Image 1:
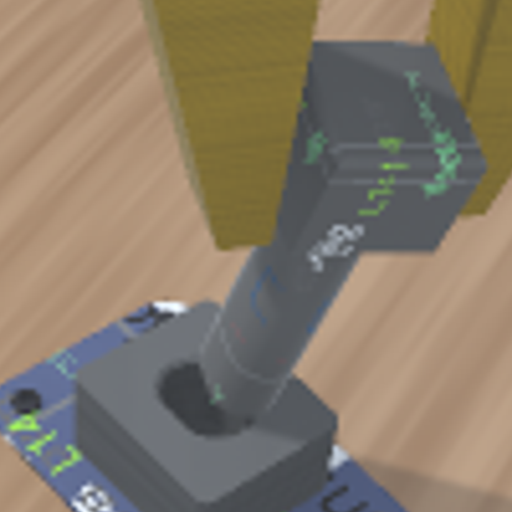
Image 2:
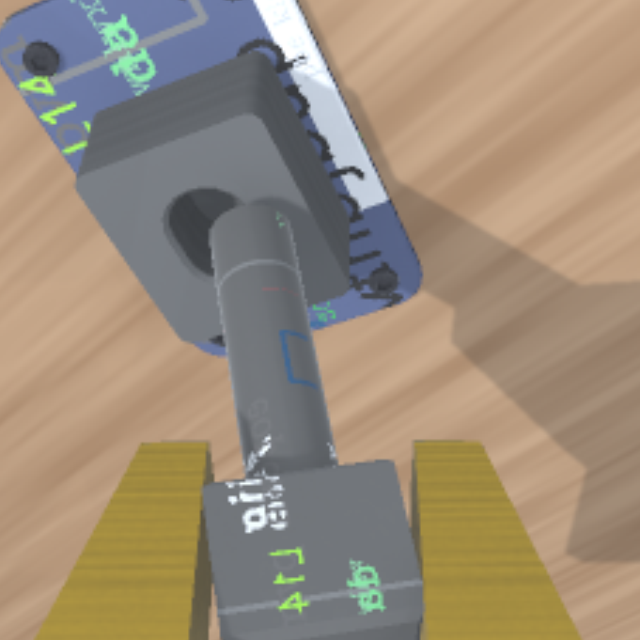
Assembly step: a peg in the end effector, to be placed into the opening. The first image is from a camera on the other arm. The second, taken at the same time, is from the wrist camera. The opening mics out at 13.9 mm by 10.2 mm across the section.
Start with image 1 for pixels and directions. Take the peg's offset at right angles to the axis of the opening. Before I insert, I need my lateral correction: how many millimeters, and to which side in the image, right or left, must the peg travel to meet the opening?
3.6 mm, left
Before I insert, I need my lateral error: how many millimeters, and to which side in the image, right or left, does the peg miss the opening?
3.6 mm, right
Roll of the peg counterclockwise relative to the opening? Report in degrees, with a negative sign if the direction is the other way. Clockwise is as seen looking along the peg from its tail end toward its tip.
-23
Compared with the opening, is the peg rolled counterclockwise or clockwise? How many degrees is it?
Clockwise, 23 degrees
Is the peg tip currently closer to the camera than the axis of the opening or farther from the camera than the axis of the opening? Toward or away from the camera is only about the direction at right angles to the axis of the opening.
Farther
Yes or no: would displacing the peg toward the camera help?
Yes
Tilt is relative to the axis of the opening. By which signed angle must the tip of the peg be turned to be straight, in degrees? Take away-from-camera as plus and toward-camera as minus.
-5°
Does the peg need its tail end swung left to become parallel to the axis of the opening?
Yes
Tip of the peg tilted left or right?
Left
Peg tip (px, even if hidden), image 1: (235, 378)
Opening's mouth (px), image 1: (206, 396)
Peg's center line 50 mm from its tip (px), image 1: (367, 140)
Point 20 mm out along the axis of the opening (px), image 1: (218, 294)
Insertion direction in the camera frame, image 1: [-0.09, 0.61, 0.79]
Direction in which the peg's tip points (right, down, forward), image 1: [-0.31, 0.50, 0.81]
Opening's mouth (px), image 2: (217, 238)
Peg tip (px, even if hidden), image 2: (250, 239)
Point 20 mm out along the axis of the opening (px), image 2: (202, 347)
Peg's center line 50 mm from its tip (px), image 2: (314, 602)
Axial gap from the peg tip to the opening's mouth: 1.4 mm
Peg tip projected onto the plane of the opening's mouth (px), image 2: (251, 232)
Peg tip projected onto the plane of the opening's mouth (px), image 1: (234, 385)
